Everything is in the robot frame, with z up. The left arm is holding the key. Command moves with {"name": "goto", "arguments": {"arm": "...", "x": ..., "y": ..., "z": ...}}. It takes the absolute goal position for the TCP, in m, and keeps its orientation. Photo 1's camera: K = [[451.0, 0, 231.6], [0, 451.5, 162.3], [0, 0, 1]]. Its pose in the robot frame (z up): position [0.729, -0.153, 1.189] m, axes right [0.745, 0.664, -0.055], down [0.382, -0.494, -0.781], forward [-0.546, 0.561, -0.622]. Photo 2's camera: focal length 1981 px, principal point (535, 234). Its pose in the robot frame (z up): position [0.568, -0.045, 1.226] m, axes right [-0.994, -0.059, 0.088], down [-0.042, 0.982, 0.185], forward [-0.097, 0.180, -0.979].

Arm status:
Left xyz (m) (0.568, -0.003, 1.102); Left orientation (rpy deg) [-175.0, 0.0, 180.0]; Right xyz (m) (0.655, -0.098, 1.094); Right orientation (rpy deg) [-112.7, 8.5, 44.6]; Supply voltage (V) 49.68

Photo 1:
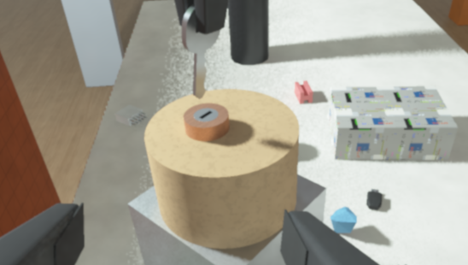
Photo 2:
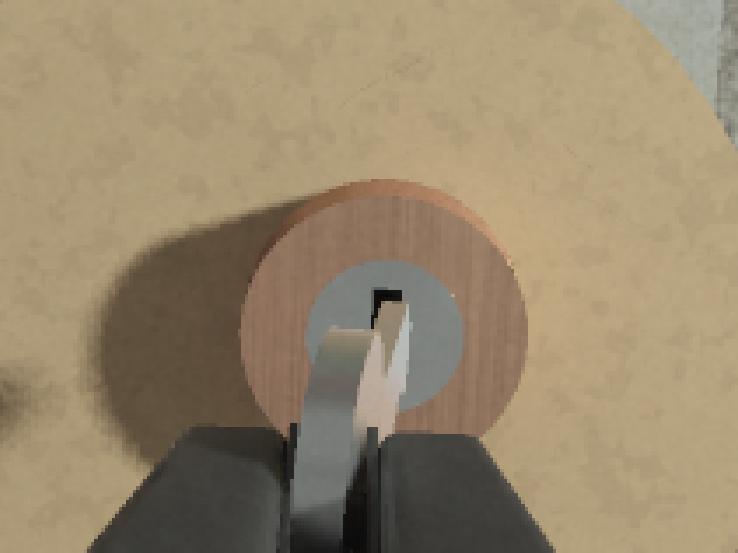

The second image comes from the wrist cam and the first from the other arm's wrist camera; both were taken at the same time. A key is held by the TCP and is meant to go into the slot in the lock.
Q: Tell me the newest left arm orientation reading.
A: [-175.0, 0.0, 180.0]
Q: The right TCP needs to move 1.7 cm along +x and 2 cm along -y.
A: {"name": "goto", "arguments": {"arm": "right", "x": 0.672, "y": -0.118, "z": 1.094}}
